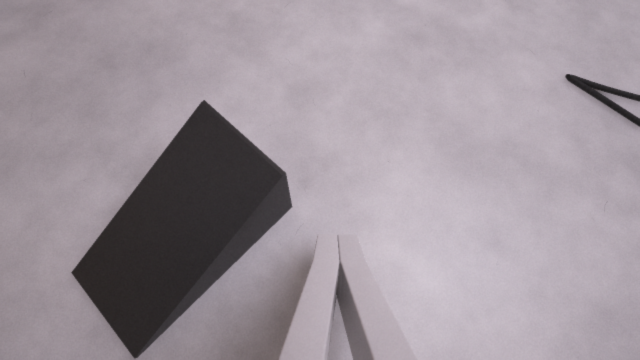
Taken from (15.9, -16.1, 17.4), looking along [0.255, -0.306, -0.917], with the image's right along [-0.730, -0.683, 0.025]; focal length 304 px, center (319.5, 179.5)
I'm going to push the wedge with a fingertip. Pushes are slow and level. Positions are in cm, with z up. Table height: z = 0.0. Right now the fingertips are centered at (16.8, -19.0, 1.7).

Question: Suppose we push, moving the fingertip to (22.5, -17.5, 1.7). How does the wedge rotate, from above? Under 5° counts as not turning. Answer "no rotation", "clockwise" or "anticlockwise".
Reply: anticlockwise

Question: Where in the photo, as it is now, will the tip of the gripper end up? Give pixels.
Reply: (241, 201)

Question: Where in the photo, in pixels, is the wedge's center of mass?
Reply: (202, 210)

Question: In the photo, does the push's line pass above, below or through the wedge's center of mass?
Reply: Above it
